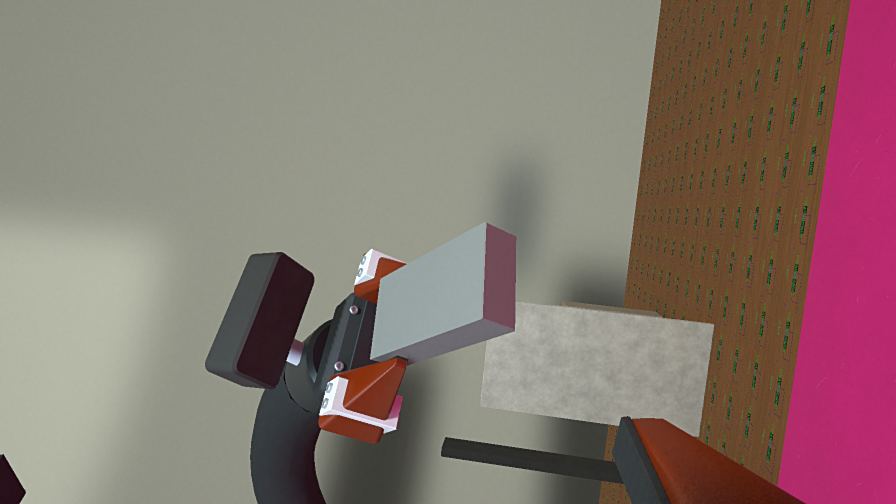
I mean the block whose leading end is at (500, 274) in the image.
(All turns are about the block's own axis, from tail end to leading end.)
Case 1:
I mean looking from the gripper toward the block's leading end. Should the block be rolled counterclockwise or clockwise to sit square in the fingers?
counterclockwise

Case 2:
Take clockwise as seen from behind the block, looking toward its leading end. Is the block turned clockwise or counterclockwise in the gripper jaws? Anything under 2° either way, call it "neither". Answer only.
clockwise

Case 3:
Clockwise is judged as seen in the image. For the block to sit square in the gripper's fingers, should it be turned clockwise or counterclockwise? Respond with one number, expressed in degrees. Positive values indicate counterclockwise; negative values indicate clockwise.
-6.5

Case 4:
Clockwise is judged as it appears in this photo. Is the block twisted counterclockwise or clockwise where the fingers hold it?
counterclockwise
